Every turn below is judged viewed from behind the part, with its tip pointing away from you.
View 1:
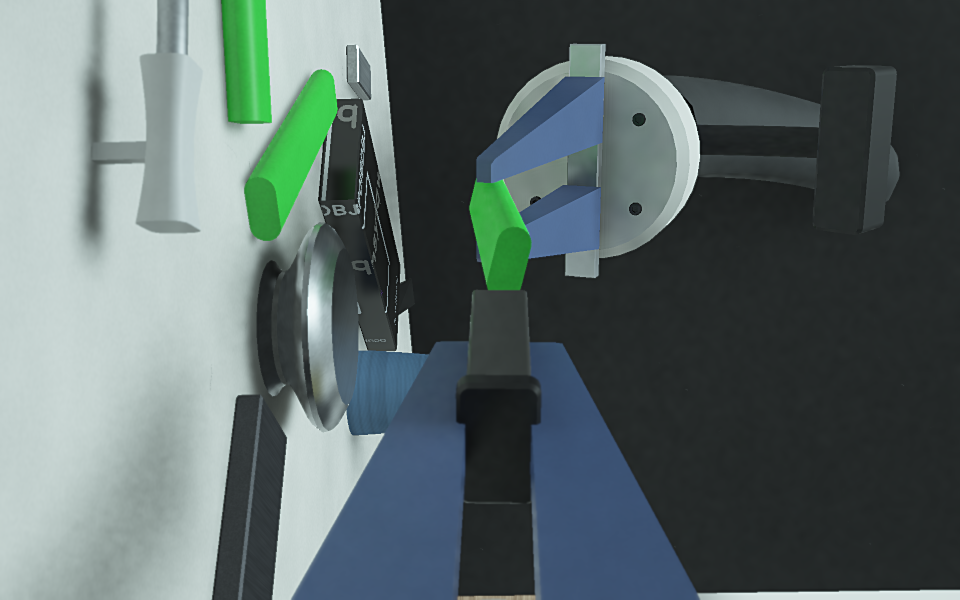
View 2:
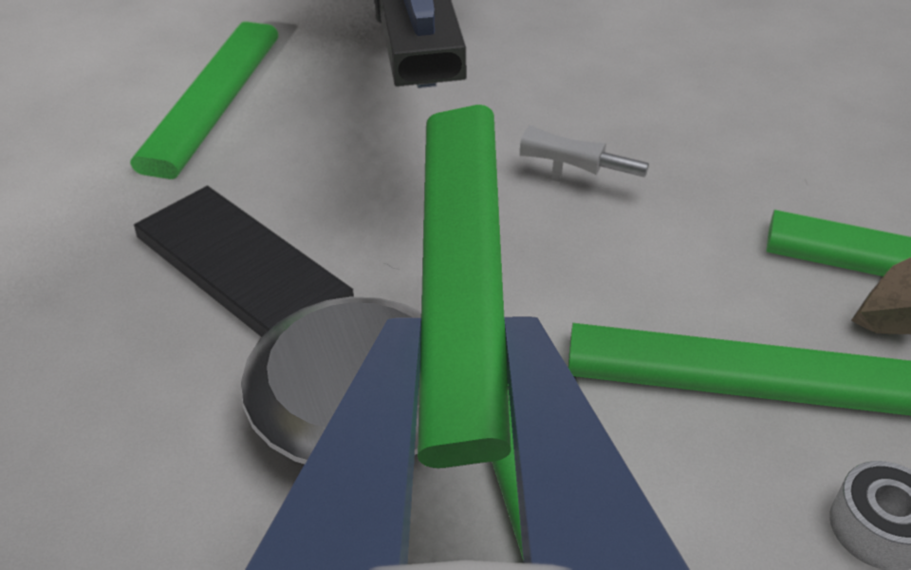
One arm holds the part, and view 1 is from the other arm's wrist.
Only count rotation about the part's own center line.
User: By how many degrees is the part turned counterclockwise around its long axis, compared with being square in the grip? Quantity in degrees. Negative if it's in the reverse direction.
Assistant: 13.6
